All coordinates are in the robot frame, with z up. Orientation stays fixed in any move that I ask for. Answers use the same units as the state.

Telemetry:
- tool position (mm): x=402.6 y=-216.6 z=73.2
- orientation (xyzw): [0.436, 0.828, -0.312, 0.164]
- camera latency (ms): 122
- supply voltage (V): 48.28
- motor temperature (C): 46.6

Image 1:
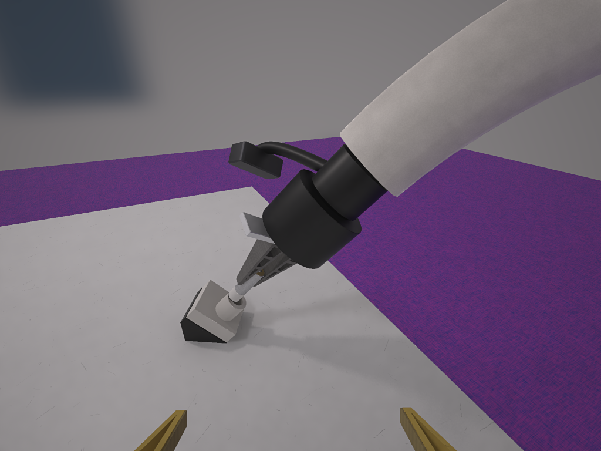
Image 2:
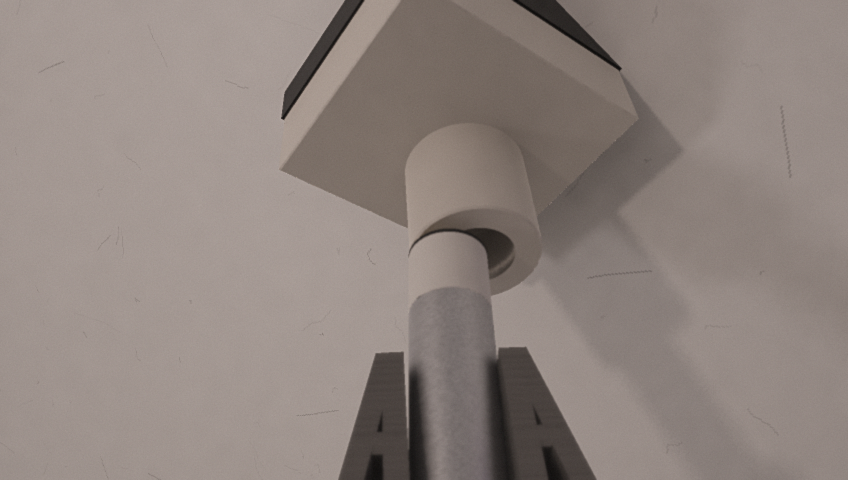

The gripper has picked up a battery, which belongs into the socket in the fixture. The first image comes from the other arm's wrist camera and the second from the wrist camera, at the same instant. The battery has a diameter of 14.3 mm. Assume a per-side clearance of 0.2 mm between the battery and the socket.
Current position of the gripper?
x=402.6 y=-216.6 z=73.2
